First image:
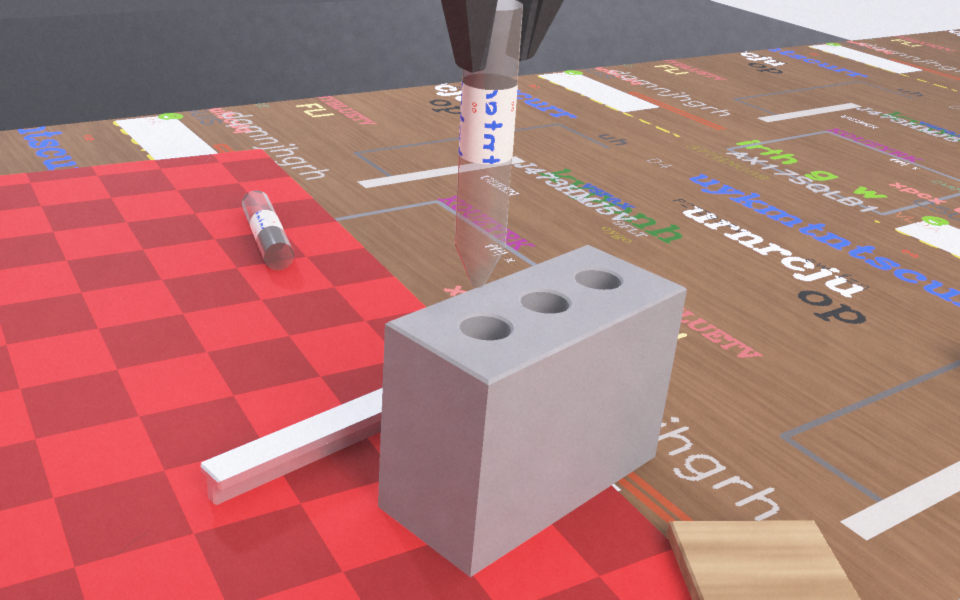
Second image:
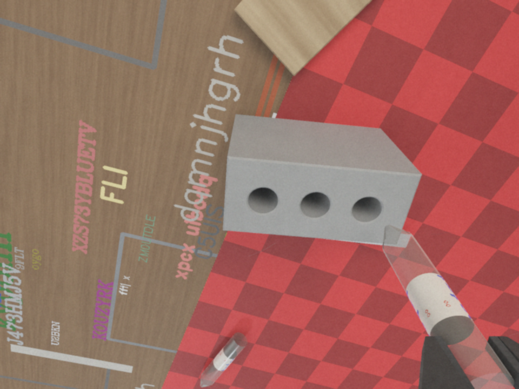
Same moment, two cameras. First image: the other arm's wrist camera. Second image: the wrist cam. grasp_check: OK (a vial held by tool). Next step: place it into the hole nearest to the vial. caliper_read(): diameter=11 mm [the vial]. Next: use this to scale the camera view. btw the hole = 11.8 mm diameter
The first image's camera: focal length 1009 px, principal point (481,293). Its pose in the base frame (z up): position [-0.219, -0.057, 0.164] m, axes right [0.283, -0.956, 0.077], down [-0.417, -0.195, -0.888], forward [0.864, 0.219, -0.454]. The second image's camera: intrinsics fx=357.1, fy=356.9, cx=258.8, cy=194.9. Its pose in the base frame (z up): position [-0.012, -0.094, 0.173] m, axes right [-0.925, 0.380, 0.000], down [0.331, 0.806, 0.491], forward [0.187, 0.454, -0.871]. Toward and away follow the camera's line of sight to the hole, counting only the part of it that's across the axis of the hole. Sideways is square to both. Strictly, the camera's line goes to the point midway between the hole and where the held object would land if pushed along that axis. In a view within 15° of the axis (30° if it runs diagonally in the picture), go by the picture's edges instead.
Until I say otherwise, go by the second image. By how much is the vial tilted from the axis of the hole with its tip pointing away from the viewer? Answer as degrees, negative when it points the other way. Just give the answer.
-1
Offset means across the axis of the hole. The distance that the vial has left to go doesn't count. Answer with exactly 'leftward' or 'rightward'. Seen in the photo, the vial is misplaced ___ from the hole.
rightward
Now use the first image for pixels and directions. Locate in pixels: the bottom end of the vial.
(477,285)
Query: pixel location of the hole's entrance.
(485,326)
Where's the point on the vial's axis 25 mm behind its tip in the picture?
(484,179)
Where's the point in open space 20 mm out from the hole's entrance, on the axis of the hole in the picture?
(492,246)
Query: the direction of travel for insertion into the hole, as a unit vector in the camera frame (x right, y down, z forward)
[-0.08, 0.89, 0.45]
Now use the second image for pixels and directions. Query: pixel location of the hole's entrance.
(367,210)
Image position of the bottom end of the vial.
(388,227)
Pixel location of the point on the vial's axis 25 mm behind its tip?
(417,274)
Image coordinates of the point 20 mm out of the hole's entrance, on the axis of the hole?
(382,241)
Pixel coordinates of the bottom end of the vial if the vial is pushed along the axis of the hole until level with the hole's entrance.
(378,210)
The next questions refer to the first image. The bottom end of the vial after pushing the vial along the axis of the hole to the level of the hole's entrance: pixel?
(473,333)
